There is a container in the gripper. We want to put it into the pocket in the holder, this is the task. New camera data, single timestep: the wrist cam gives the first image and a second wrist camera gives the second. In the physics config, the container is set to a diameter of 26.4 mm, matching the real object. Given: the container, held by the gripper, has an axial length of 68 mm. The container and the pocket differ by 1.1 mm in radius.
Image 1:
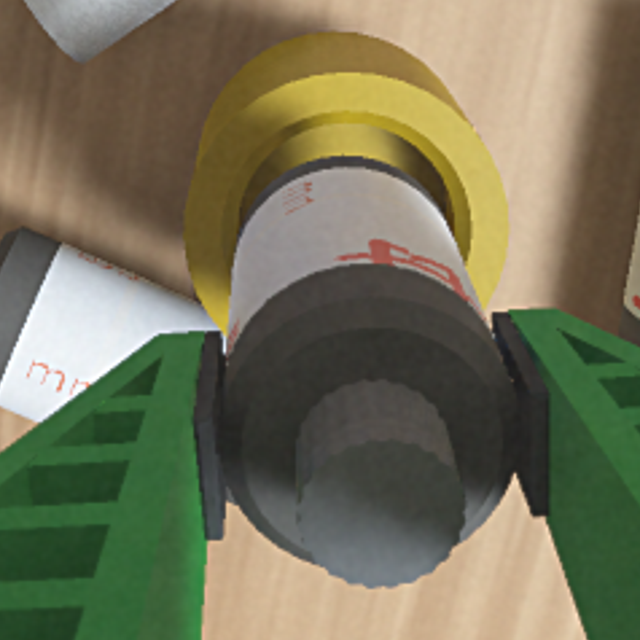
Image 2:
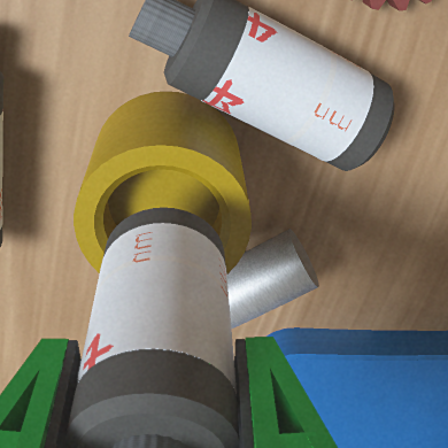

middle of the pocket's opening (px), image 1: (347, 234)
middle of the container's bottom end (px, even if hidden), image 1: (343, 256)
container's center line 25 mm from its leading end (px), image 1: (353, 326)
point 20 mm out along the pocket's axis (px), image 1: (355, 282)
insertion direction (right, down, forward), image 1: [-0.04, -0.35, 0.94]
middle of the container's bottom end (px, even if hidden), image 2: (164, 254)
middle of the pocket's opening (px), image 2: (162, 227)
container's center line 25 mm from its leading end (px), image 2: (160, 328)
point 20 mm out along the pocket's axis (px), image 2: (158, 276)
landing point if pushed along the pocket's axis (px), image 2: (166, 228)
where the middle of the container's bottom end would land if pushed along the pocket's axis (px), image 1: (339, 231)

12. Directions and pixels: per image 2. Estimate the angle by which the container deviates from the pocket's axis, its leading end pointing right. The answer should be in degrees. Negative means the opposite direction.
0

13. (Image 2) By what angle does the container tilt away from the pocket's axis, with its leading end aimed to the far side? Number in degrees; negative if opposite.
0

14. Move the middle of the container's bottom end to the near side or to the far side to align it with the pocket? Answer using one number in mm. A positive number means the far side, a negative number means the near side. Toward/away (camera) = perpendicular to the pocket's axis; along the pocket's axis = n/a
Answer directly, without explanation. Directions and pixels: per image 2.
-0.3

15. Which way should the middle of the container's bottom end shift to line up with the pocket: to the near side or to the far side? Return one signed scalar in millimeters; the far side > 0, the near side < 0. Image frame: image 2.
-0.3
